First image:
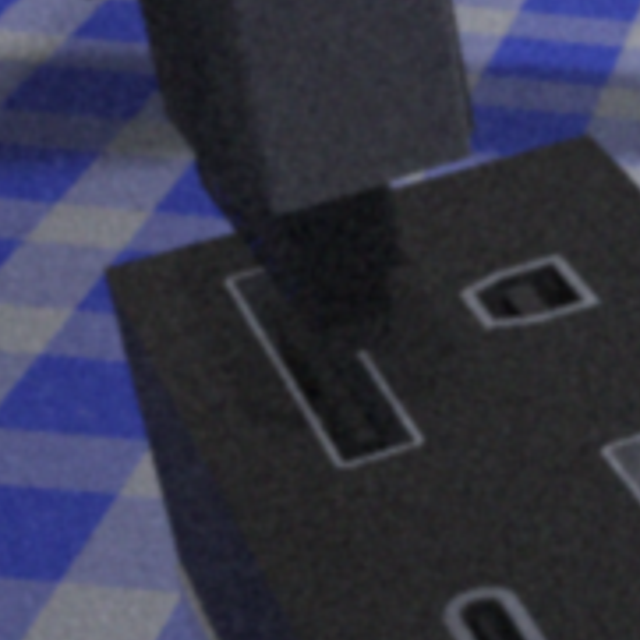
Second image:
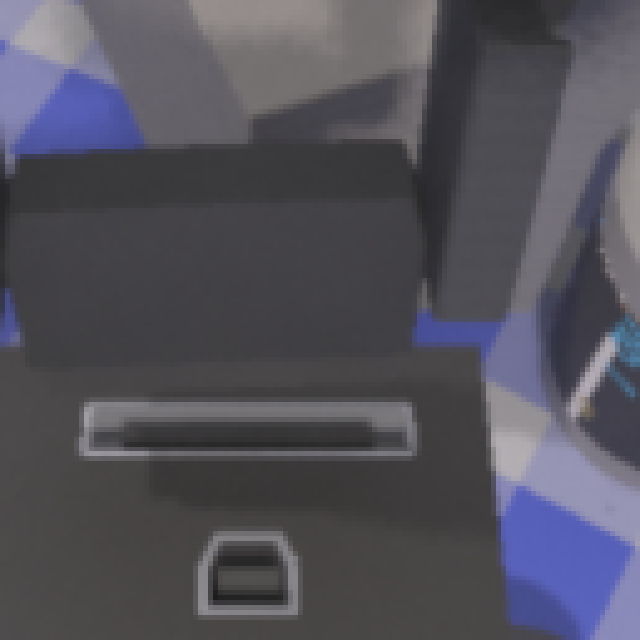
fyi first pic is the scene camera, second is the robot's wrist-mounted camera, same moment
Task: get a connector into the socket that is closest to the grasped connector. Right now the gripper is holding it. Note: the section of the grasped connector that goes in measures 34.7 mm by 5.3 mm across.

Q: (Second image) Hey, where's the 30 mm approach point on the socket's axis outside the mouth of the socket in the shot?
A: [248, 247]
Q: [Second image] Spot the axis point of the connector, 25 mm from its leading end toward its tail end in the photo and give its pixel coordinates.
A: [211, 201]
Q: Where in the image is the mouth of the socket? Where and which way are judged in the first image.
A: [318, 356]
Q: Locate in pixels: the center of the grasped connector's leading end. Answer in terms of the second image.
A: [220, 368]
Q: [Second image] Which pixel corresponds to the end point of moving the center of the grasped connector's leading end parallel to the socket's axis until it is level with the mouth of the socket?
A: [222, 424]
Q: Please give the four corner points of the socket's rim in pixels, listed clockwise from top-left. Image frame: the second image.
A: [89, 408], [407, 408], [411, 452], [86, 452]
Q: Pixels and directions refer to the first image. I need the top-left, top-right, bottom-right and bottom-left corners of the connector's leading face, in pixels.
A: [200, 187], [264, 169], [401, 341], [331, 363]
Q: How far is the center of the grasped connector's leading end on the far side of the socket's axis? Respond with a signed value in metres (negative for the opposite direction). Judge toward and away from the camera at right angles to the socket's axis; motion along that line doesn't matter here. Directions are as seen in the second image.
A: 0.0007
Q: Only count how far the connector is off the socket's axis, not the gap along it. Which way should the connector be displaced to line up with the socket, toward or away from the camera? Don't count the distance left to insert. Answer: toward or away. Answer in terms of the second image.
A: toward
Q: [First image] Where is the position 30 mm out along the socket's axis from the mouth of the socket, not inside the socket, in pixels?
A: [243, 17]
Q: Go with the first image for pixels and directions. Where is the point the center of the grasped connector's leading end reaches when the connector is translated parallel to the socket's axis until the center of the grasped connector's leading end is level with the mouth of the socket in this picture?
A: [320, 374]
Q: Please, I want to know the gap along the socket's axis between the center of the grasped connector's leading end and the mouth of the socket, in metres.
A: 0.0104 m
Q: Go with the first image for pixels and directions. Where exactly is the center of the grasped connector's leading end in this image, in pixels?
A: [295, 260]
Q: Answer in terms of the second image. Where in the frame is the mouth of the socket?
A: [248, 429]
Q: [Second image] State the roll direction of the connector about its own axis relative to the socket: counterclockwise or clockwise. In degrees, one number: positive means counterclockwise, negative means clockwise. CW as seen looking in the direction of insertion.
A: 2
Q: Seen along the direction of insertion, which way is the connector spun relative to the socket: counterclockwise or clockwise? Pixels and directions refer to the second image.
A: It's spun counterclockwise.
